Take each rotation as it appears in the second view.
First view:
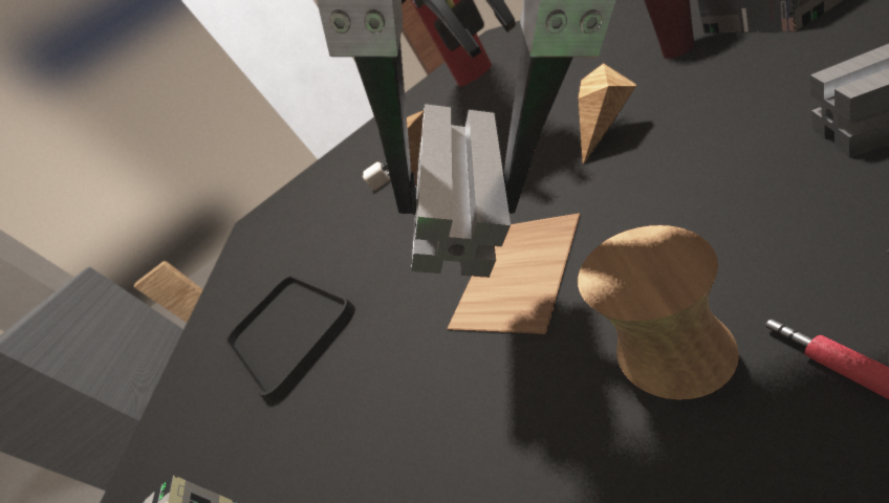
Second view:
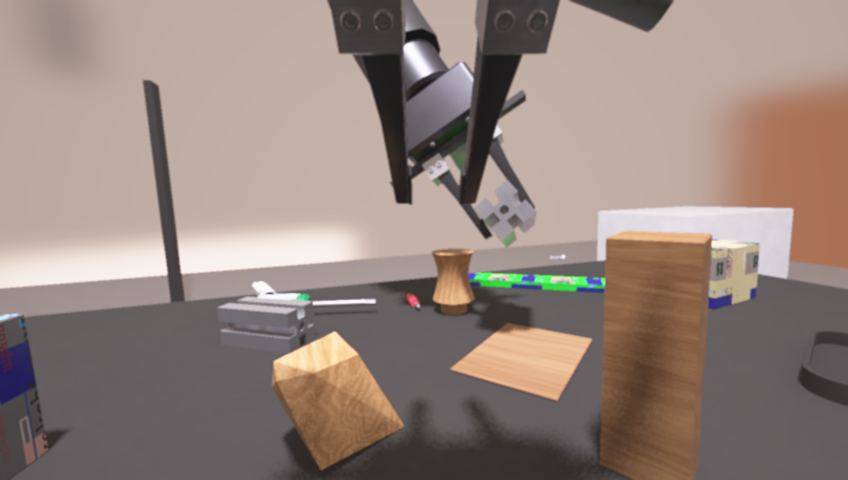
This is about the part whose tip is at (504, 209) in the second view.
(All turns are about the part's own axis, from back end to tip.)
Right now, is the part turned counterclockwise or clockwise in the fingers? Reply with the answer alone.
Counterclockwise
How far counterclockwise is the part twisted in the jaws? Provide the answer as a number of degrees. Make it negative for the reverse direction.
8
